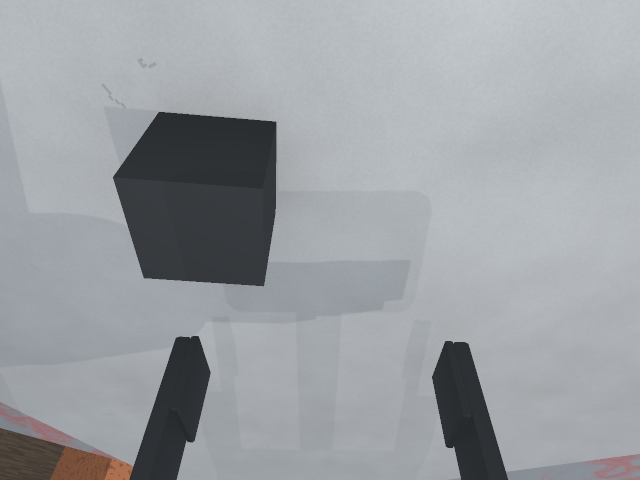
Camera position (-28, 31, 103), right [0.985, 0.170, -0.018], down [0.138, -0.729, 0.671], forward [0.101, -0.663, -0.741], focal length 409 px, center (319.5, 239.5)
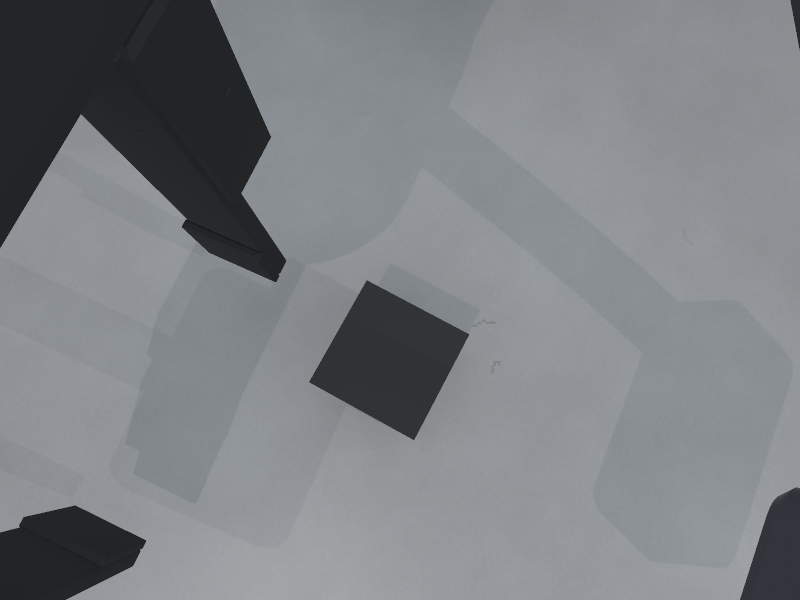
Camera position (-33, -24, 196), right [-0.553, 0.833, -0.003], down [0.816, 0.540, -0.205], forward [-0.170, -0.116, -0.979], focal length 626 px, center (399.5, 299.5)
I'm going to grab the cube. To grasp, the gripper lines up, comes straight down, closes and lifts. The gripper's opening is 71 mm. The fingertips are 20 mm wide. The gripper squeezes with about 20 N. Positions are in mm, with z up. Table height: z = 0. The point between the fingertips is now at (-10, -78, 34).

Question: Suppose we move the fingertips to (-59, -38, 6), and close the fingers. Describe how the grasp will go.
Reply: It's held firmly, and lifts cleanly.

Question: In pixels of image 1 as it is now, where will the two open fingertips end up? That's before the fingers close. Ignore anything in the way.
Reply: (46, 172) and (299, 176)

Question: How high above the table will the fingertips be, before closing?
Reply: 6 mm
